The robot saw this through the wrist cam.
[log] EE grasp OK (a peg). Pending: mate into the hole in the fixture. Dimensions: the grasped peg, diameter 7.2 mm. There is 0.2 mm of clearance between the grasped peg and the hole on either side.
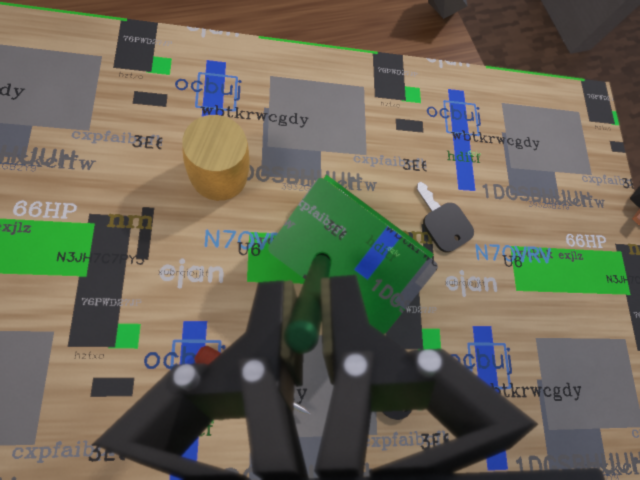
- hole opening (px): (322, 261)
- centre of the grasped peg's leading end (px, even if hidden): (321, 264)
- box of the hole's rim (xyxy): [313, 253, 330, 269]
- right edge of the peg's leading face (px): (328, 264)
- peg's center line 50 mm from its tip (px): (309, 306)
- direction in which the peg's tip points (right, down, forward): [0.07, -0.18, 0.98]
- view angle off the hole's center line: 10 degrees
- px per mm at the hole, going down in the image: 2.2

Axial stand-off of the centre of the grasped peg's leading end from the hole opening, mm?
Can't tell exactly when looking along the axis: about 31 to 51 mm. A side view would help.
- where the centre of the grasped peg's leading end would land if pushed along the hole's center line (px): (329, 253)
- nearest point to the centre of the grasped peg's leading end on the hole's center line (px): (312, 274)

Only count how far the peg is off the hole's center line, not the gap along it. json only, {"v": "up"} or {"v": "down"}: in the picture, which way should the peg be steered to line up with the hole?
{"v": "down"}

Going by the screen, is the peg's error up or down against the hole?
The error is up on the screen.

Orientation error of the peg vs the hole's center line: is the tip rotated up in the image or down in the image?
up

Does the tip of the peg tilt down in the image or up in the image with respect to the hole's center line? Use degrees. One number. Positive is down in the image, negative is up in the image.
-4

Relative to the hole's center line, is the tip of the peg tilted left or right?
left

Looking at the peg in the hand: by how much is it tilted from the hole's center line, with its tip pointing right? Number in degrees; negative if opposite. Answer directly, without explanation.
-3
